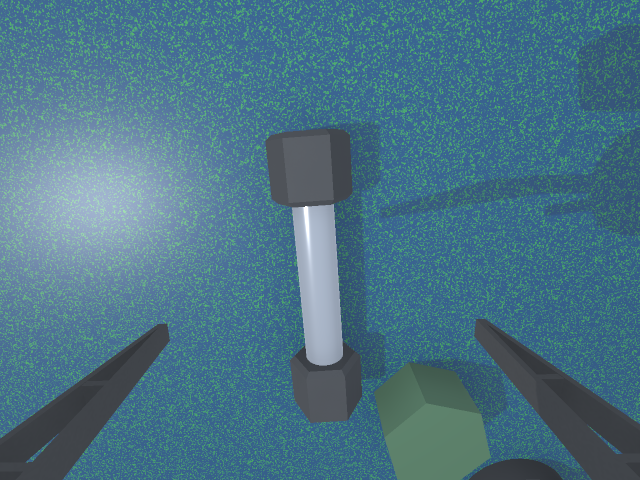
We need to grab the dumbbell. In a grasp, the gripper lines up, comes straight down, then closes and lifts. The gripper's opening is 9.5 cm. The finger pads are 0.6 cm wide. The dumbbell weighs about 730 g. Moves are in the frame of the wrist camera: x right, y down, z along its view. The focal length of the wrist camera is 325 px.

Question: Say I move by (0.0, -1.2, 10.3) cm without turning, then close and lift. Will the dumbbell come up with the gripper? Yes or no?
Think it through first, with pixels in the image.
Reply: Open fingertips: (245, 266) and (396, 264)
Their height above the table: 1.2 cm
Way in: clear.
The fingers overlap it by 2.0 cm from their tips.
Width at the pads: 2.3 cm
Once gripped, the pads press on it head-on.
Weight: about 730 g
Center of mass: (319, 282), 0.8 cm horizontally from the middle of where it's gripped
The pads can hold that.
Answer: Yes
